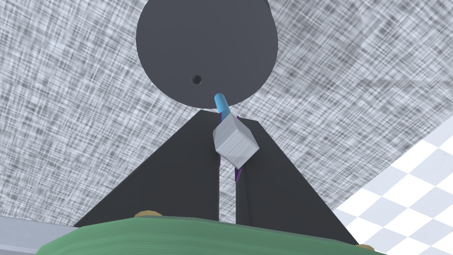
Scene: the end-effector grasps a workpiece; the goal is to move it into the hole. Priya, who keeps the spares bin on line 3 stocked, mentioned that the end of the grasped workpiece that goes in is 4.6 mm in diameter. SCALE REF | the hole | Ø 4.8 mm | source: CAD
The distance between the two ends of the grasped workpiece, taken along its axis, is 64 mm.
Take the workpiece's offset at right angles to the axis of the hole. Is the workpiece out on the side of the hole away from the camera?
No
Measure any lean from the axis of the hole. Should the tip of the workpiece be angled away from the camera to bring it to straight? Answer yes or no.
no
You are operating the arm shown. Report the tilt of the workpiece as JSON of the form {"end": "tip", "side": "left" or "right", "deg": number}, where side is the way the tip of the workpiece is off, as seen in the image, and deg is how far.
{"end": "tip", "side": "left", "deg": 4}
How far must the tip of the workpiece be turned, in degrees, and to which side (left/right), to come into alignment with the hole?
4 degrees, right
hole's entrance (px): (196, 79)
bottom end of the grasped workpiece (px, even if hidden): (219, 97)
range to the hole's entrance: 16.7 cm
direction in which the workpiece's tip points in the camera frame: [-0.10, -0.30, 0.95]
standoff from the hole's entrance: 17.5 mm
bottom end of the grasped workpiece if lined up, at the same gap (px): (193, 98)
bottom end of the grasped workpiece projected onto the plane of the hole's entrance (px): (220, 79)
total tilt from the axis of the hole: 19 deg
